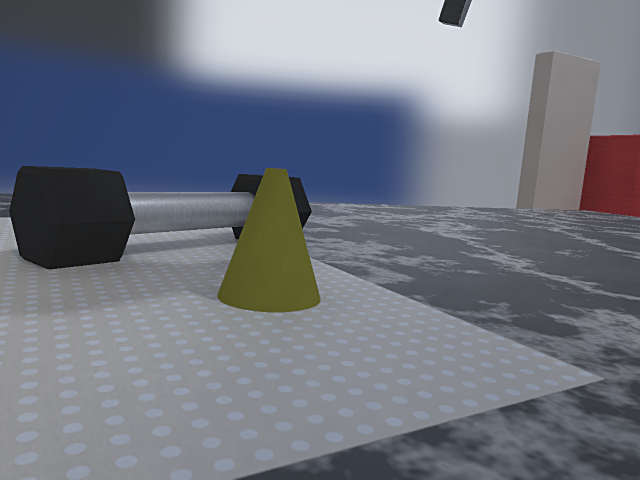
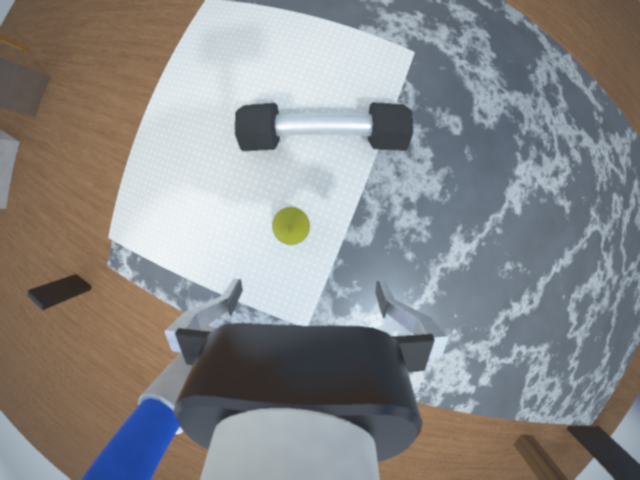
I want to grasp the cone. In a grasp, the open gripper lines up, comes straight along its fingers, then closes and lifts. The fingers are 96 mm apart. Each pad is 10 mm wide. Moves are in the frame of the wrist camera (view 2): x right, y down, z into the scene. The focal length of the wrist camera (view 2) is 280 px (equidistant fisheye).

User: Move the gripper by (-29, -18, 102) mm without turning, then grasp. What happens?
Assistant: The fingers miss it, and close on air.

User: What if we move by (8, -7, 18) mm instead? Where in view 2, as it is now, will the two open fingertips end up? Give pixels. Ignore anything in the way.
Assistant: (258, 273) and (381, 274)

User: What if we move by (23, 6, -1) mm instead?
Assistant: (273, 294) and (406, 294)
